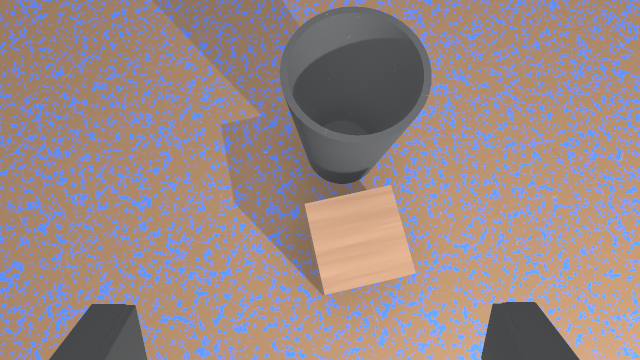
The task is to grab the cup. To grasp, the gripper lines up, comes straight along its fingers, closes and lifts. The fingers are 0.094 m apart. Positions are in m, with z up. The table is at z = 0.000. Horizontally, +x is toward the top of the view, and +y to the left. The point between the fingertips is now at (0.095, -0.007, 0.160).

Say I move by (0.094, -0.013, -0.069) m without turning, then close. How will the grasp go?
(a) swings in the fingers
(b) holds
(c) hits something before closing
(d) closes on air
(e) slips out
b
